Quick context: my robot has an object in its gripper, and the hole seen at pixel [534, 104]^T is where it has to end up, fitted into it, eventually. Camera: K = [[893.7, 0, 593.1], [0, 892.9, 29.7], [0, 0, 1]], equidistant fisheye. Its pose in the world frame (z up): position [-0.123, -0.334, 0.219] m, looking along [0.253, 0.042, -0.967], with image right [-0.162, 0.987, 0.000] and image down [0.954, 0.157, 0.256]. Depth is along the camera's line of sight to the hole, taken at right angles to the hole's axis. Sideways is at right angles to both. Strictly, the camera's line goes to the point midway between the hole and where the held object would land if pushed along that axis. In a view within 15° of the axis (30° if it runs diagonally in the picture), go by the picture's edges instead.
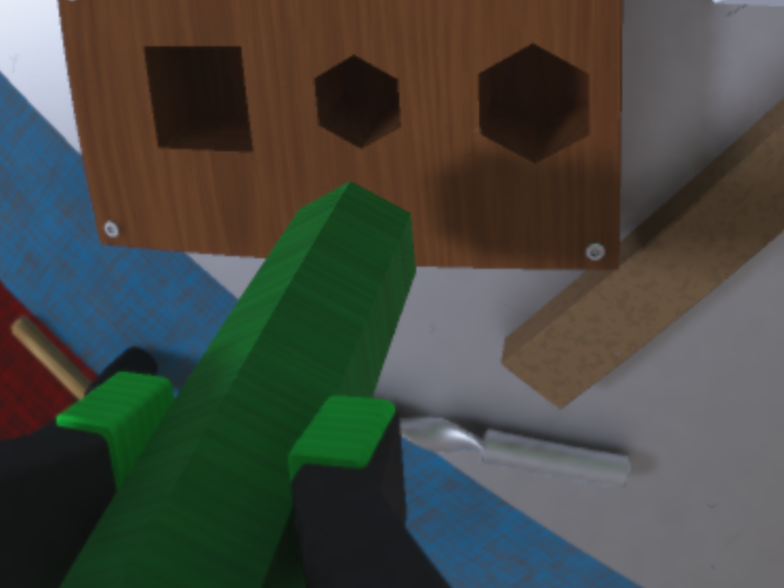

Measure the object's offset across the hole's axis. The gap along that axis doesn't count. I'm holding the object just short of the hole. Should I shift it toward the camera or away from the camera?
I should shift it toward the camera.
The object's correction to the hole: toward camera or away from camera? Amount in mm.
Toward camera, 32 mm.
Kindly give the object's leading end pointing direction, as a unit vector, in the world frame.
[0.00, 0.00, -1.00]
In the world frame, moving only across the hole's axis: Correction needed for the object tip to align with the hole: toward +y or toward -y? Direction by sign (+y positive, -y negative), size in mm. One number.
30
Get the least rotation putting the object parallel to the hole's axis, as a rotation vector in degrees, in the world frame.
[0, 0, 0]
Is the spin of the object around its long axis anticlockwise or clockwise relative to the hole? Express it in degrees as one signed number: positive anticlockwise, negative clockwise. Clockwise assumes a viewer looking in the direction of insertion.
0
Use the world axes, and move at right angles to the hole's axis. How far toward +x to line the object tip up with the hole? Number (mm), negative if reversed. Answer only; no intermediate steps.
-26
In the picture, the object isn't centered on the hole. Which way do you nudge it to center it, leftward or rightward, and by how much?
Rightward, 24 mm
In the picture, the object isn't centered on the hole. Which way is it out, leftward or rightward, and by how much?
Leftward, 24 mm
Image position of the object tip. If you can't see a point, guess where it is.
(358, 238)
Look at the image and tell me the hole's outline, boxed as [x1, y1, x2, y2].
[477, 46, 589, 160]
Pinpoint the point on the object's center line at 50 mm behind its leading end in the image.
(284, 389)
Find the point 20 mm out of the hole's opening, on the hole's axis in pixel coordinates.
(527, 140)
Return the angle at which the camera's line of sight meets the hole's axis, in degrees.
20°
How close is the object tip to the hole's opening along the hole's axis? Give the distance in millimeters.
22 mm
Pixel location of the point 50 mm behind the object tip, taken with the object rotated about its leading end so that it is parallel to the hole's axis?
(284, 389)
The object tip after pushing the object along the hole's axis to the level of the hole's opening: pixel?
(382, 191)
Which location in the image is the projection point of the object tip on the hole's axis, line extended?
(526, 144)
